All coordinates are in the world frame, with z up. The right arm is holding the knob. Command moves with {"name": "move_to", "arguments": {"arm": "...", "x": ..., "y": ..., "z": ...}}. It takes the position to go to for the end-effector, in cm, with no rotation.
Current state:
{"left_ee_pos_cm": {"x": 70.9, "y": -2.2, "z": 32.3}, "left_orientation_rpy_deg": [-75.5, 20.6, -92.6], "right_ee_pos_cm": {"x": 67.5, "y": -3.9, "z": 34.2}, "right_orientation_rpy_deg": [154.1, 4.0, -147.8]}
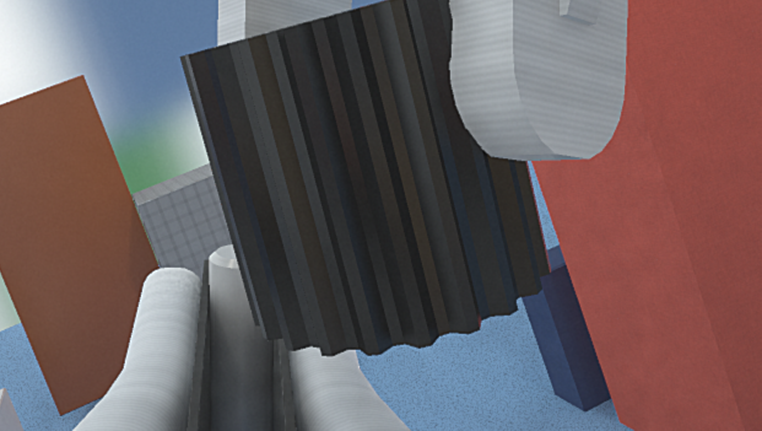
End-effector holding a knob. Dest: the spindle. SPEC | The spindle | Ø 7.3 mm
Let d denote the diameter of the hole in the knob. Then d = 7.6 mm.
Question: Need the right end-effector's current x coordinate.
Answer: 67.5 cm

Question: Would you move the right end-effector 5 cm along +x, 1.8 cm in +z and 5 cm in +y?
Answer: {"name": "move_to", "arguments": {"arm": "right", "x": 72.5, "y": 1.1, "z": 36.0}}
